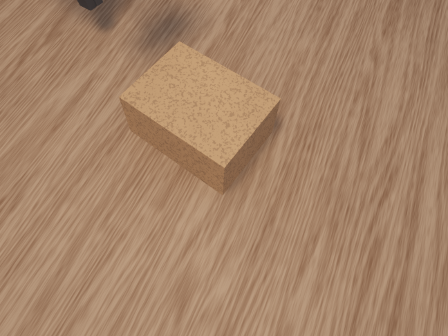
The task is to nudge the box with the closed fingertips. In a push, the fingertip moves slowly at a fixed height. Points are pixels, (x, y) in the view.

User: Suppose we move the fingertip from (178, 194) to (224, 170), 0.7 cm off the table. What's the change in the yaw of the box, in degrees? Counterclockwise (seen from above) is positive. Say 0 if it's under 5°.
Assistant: 30
